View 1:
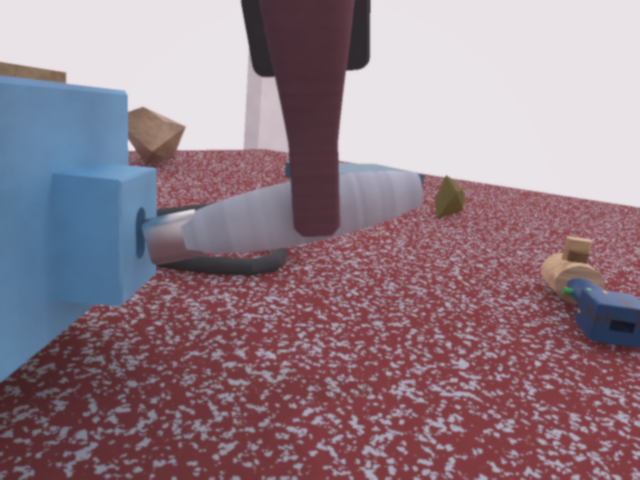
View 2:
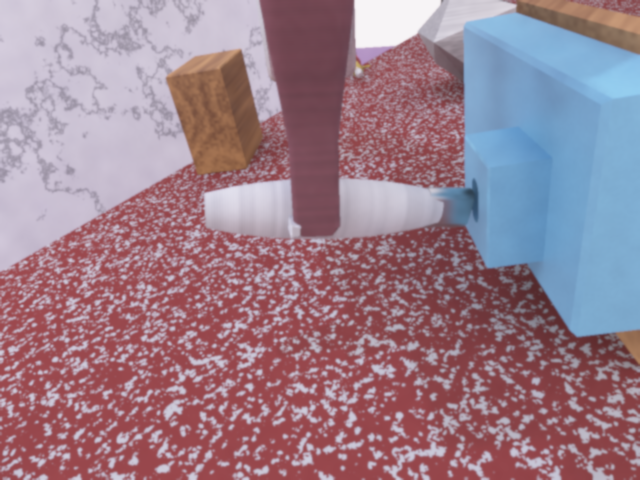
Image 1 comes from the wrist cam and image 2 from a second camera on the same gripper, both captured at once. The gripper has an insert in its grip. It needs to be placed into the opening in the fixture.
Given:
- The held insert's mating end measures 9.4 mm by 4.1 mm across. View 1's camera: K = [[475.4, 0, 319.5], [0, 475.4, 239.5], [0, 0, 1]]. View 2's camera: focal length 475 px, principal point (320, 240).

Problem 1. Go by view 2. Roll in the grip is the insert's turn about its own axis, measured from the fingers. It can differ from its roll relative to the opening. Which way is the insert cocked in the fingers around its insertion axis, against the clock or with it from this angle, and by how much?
With the clock, 9°
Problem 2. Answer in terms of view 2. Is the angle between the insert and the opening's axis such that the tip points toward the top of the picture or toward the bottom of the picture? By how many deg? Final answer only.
7° down
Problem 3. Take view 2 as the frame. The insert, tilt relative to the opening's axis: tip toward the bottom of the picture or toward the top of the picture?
Down
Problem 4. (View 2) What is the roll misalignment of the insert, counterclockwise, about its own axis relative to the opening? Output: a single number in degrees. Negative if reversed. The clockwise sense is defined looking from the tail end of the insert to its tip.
-2
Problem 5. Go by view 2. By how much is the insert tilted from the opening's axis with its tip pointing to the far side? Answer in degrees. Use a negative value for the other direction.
17
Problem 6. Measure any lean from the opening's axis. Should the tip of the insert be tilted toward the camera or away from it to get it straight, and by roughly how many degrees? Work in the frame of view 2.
Toward the camera, 17°
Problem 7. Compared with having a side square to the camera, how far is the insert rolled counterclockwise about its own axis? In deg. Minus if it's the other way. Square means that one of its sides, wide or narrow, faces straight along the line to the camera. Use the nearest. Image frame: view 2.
-29
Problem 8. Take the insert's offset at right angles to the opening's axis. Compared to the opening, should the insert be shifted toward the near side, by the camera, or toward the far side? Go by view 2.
Toward the near side, 1 mm.
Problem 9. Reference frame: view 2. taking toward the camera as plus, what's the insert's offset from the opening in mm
-1 mm
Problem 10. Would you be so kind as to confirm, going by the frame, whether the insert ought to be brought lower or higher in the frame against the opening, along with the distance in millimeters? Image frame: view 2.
Higher, 1 mm
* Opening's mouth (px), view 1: (140, 233)
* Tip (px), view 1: (148, 242)
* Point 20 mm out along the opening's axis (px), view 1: (242, 242)
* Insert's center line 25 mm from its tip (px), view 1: (273, 217)
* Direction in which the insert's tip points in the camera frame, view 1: [-0.97, 0.20, -0.13]
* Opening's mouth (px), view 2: (475, 200)
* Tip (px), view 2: (467, 207)
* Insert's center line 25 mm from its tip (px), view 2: (357, 208)
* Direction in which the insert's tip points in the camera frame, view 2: [0.98, -0.03, 0.21]
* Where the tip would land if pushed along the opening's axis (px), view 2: (474, 206)
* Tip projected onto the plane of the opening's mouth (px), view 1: (139, 241)
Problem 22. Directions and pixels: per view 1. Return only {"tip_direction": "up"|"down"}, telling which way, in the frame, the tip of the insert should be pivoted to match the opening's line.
{"tip_direction": "up"}
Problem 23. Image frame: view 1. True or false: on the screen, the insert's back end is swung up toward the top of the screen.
True
